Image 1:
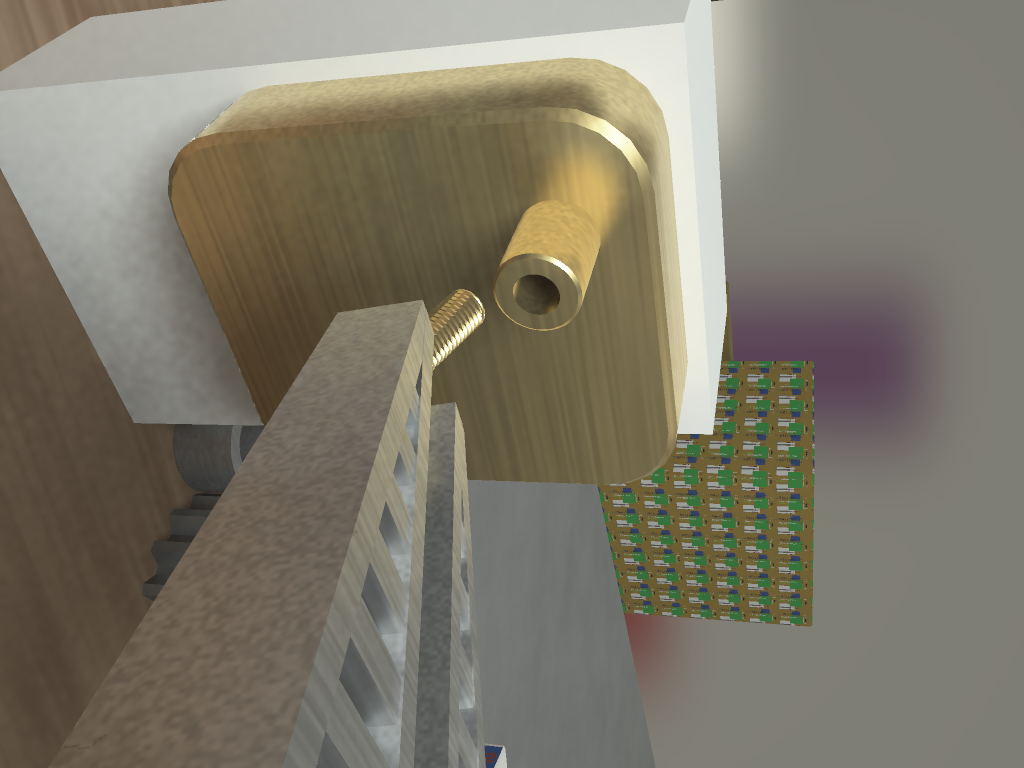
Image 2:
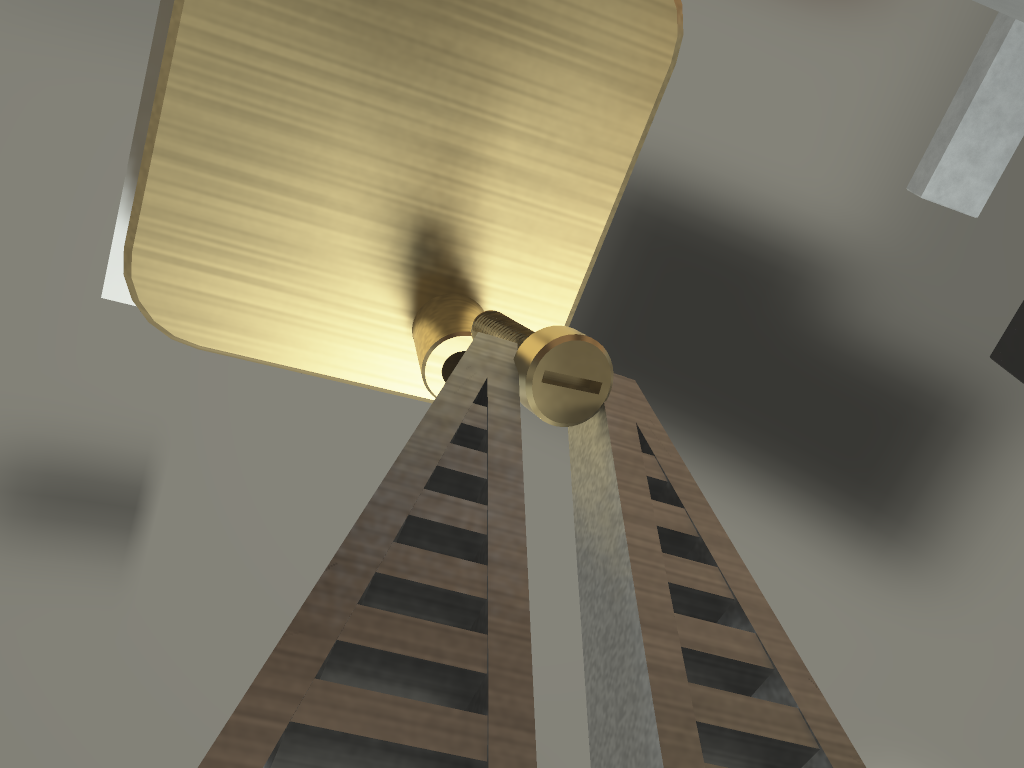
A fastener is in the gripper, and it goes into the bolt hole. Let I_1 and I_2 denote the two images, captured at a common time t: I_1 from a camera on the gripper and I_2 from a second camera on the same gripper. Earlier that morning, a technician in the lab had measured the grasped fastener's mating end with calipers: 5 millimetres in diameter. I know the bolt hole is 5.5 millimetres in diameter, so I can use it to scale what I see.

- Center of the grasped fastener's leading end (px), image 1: (467, 308)
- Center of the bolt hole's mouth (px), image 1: (536, 294)
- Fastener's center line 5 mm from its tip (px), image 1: (444, 328)
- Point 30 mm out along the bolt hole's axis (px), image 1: (466, 476)
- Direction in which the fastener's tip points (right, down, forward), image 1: [0.47, -0.51, 0.72]
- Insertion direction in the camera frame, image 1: [0.23, -0.62, 0.75]
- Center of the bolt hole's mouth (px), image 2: (463, 370)
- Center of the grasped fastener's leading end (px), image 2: (489, 329)
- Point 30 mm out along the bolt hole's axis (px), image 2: (504, 505)
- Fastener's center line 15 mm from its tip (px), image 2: (536, 359)
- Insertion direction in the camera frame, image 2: [-0.18, -0.46, 0.87]
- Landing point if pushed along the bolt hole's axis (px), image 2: (485, 319)
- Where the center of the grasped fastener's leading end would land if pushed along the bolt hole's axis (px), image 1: (474, 293)
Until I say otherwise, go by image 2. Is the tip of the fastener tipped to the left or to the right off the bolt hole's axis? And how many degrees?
Left, 13.1°
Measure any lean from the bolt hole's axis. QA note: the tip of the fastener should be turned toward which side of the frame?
Right
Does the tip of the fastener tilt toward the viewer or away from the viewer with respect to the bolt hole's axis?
Away
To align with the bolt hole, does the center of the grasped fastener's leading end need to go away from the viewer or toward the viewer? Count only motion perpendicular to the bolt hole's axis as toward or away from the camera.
Away
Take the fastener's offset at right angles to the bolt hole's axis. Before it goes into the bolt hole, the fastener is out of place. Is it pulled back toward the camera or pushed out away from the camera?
Pulled back
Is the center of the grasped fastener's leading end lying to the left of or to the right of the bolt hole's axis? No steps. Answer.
Right
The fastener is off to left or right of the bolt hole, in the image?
Right
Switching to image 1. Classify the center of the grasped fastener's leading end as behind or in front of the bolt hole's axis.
Behind
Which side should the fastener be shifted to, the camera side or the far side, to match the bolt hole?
The camera side, 3.3 mm.
